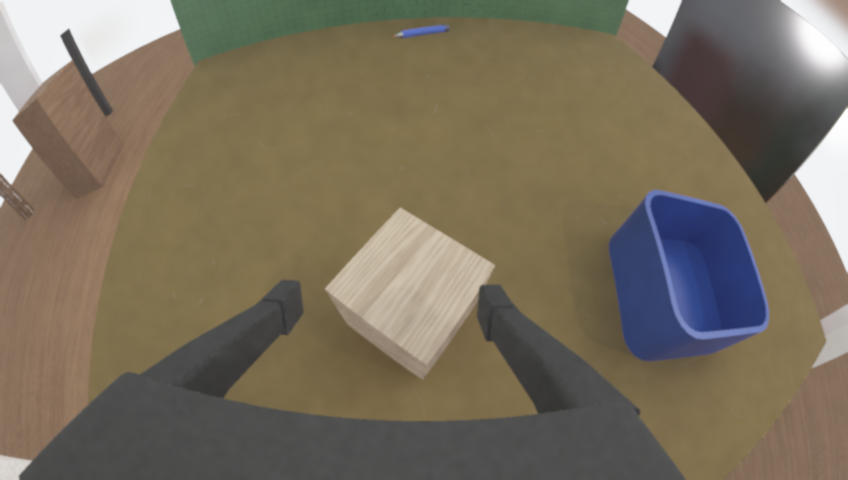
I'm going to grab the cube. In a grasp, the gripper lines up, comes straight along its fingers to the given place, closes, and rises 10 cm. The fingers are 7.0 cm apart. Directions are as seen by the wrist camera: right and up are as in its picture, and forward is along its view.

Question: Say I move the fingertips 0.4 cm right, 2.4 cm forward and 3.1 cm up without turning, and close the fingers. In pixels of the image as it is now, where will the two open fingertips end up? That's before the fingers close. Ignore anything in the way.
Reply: [328, 222] and [478, 224]

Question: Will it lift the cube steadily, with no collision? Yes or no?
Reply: No

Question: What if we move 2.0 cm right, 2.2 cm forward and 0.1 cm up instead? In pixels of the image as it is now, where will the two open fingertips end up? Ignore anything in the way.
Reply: [360, 289] and [512, 290]

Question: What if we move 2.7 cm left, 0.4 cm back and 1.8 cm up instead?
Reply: [239, 251] and [408, 256]
